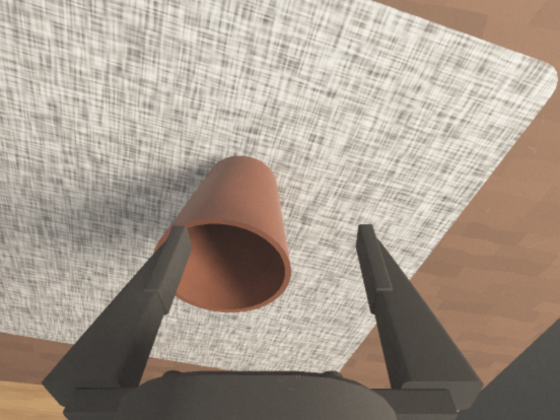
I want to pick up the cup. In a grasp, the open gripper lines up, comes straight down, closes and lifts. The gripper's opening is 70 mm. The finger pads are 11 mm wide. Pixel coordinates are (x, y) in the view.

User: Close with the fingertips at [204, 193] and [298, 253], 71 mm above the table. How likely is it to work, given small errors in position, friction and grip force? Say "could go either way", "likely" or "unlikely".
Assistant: could go either way
